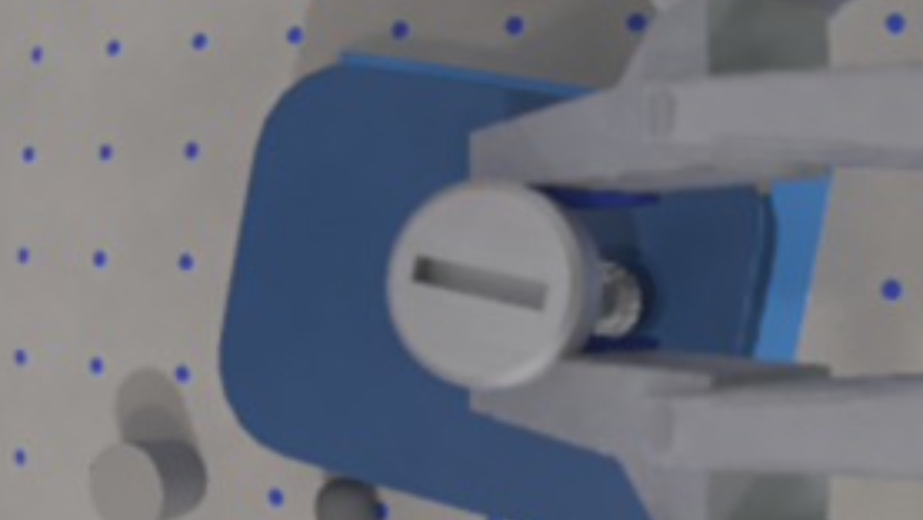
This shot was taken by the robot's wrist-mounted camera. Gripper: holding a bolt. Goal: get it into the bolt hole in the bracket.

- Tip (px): [604, 300]
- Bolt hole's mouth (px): [616, 294]
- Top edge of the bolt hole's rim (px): [616, 255]
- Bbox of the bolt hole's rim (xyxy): [579, 255, 654, 332]
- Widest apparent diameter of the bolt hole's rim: 77 px
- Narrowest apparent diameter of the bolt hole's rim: 74 px
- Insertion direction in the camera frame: [0.28, 0.02, 0.96]
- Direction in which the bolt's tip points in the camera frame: [0.29, 0.06, 0.95]

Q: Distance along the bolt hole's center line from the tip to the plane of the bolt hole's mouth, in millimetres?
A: Can't tell exactly when looking along the axis: probably 0 to 10 mm. A side view would settle it.
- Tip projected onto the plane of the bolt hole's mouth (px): [614, 300]

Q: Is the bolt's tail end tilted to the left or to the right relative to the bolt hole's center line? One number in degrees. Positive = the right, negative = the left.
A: -1

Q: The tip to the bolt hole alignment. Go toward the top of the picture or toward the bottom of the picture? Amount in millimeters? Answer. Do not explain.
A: 1.0 mm up

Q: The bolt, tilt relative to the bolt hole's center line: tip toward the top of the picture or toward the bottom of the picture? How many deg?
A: 2° down

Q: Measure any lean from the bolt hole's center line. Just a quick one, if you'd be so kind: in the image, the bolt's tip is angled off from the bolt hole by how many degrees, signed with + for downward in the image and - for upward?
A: +2°
